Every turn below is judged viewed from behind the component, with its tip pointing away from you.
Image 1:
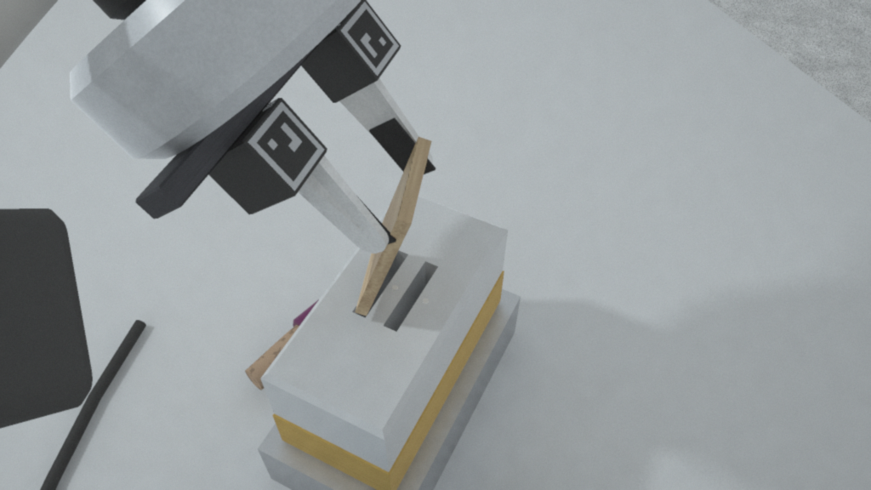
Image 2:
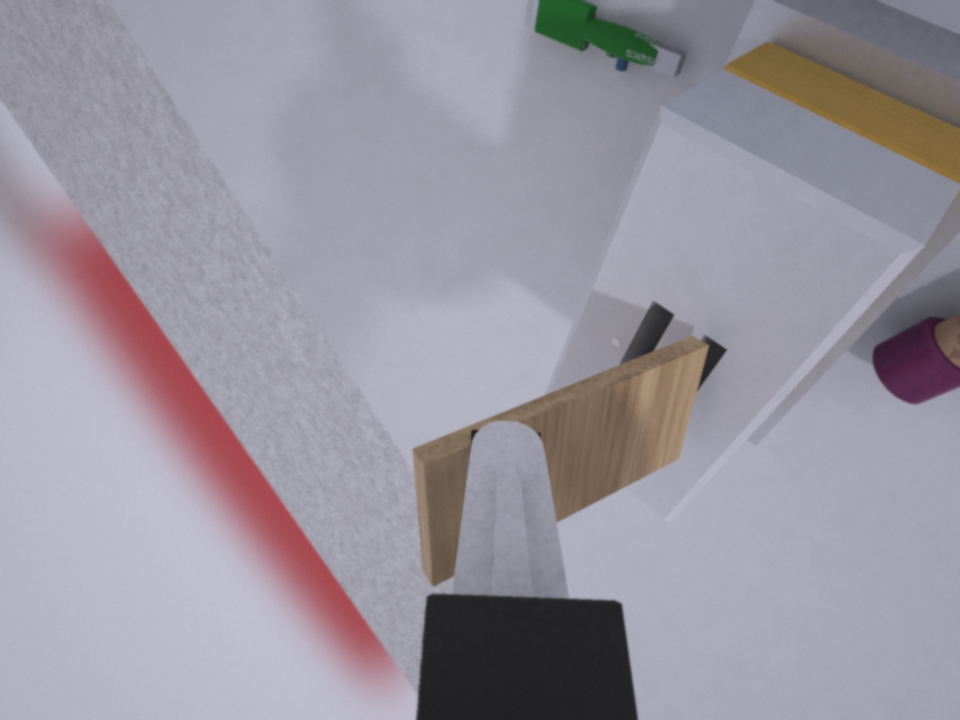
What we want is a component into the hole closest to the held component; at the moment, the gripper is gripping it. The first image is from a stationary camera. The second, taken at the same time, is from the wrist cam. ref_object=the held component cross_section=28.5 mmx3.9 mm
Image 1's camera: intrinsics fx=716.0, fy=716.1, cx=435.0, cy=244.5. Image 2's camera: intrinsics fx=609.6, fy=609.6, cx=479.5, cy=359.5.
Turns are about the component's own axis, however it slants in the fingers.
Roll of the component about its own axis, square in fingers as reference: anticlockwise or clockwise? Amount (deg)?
12 degrees anticlockwise
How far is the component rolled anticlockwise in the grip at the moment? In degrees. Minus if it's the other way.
12
